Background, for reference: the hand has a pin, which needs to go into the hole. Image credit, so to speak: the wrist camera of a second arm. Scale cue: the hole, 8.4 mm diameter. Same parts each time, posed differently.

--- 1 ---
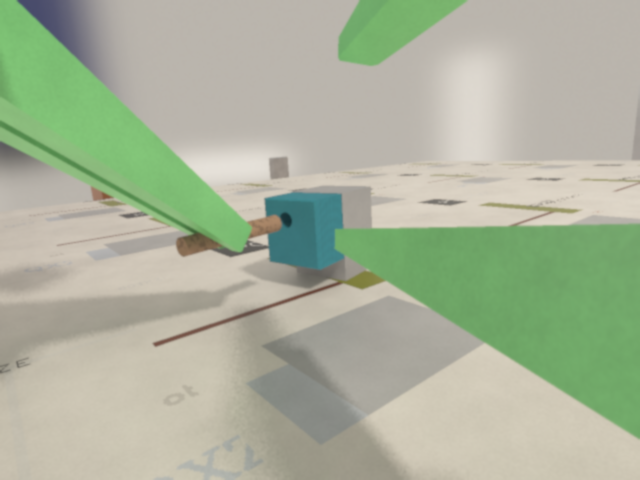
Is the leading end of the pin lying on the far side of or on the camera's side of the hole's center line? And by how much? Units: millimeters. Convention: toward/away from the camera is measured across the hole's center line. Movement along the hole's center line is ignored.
camera's side, 2.9 mm
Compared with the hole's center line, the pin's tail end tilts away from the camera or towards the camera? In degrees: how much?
away, 3°
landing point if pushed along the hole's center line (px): (289, 219)
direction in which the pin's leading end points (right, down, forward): [0.63, -0.21, 0.75]

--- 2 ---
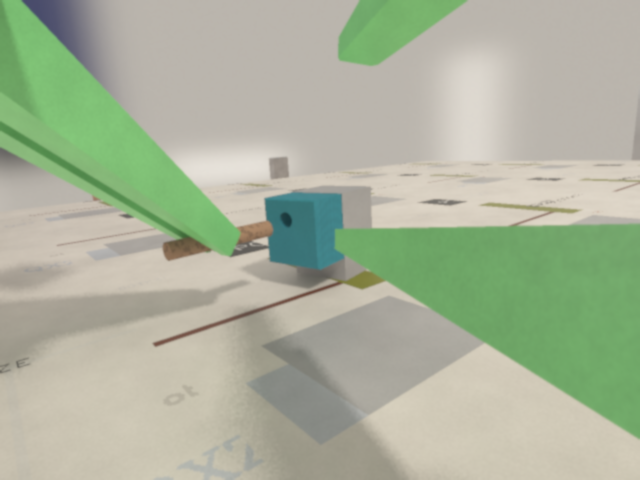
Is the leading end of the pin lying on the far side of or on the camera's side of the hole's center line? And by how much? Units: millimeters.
far side, 3.2 mm
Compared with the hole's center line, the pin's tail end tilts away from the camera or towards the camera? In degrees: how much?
away, 10°
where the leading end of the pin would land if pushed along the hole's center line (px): (282, 224)
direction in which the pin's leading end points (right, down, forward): [0.71, -0.20, 0.67]

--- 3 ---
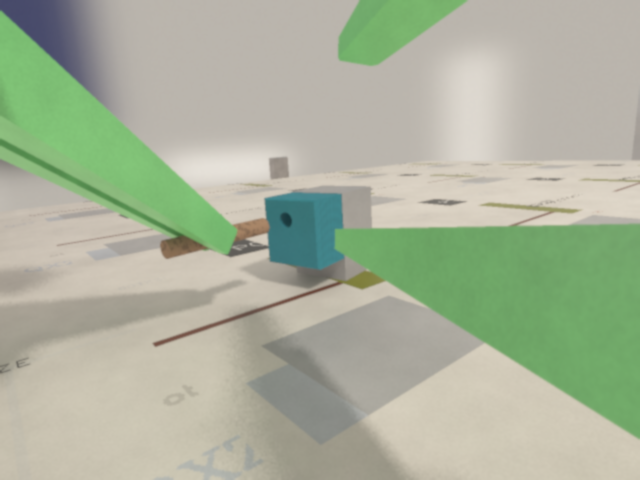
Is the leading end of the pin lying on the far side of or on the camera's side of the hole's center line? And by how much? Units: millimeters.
far side, 4.1 mm
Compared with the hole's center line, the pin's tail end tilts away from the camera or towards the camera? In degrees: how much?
away, 7°
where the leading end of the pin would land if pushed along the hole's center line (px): (280, 221)
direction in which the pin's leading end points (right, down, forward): [0.68, -0.21, 0.70]
